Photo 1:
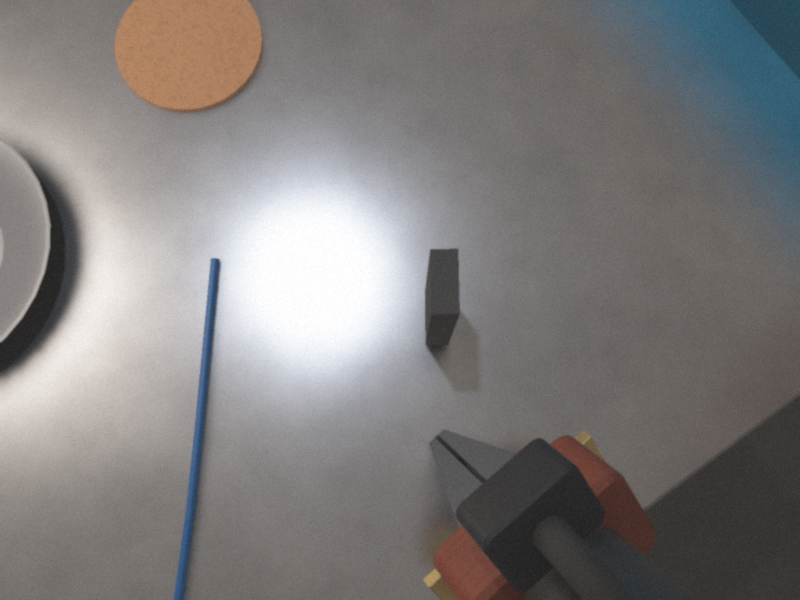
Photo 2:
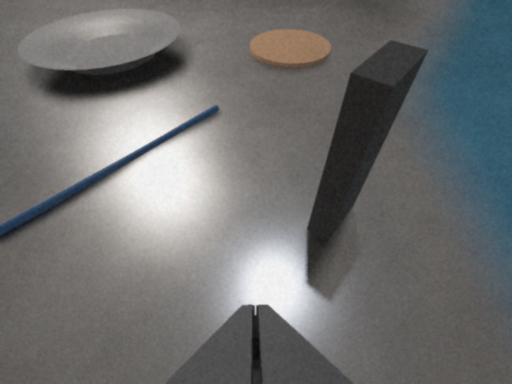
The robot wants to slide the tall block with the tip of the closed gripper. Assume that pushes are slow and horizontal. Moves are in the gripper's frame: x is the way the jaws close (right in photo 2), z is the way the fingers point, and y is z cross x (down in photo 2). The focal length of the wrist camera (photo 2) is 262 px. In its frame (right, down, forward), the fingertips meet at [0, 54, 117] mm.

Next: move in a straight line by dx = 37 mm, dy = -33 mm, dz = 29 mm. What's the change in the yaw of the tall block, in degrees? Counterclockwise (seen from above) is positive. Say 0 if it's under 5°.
0

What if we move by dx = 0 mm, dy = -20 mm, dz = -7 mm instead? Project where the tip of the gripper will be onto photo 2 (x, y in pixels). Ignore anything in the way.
[254, 275]

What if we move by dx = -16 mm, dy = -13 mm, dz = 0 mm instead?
[219, 285]

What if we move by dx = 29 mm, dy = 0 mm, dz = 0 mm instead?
[320, 311]

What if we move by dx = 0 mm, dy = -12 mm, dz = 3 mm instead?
[254, 283]
